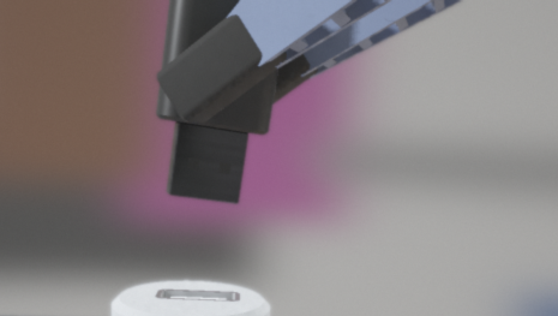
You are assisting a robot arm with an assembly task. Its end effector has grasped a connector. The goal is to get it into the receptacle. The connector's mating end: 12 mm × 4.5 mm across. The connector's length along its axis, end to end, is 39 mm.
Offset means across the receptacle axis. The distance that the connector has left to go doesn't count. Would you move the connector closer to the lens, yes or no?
Yes
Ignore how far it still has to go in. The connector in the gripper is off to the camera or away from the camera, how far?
Away from the camera, 3.1 mm.
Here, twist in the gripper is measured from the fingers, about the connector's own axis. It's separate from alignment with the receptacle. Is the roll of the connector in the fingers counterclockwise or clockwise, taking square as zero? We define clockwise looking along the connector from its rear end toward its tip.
counterclockwise
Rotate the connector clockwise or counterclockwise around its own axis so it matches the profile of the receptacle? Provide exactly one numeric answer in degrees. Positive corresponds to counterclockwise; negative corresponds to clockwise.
-14
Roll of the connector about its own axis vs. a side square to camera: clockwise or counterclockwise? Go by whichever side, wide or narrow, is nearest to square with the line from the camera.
counterclockwise
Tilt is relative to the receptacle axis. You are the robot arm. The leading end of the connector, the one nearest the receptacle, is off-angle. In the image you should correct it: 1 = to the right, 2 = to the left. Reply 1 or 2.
1
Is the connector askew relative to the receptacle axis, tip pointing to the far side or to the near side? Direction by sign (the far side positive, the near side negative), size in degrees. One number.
-1
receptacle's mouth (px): (198, 295)
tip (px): (202, 198)
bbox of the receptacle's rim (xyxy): [159, 290, 235, 300]
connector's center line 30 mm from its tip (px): (227, 13)
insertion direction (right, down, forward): [-0.04, 0.97, 0.23]
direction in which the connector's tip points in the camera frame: [-0.15, 0.97, 0.20]
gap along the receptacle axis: 16.2 mm
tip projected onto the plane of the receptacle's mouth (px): (199, 290)
